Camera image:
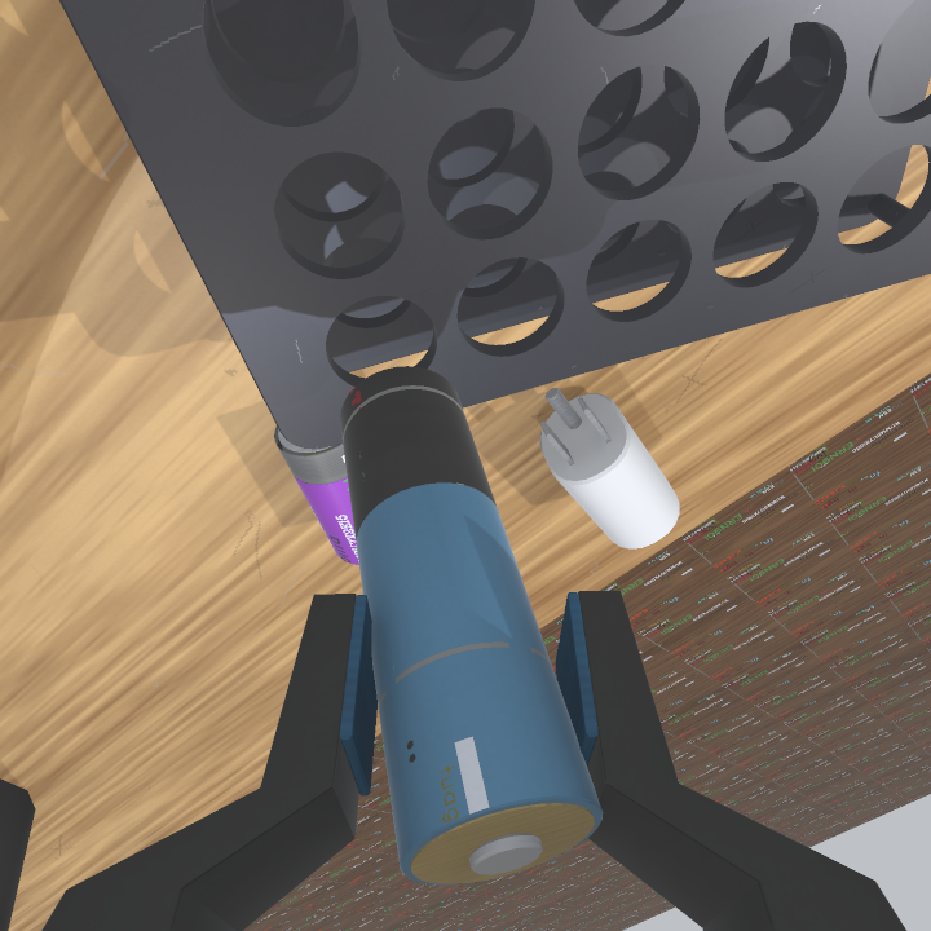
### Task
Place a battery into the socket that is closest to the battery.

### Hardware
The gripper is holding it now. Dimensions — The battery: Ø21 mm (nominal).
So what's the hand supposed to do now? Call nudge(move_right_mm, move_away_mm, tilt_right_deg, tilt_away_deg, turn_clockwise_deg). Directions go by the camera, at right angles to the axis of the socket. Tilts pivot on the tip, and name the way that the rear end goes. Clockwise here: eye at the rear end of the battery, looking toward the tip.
nudge(-0.4, 0.0, 0, 0, 0)
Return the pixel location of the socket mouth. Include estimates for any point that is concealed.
x=382, y=346
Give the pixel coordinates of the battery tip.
x=401, y=415
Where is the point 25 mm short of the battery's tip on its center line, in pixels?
x=426, y=520
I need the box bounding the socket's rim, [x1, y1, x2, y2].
[325, 296, 437, 391]
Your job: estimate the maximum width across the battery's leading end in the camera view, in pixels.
121
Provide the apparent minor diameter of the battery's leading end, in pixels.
94
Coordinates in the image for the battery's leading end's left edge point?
x=341, y=429
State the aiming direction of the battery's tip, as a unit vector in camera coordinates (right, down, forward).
[-0.21, -0.67, 0.71]
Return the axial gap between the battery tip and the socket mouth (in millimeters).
22
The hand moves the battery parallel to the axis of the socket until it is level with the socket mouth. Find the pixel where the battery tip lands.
x=384, y=346
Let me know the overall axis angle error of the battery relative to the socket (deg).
0
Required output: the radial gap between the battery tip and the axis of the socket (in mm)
0
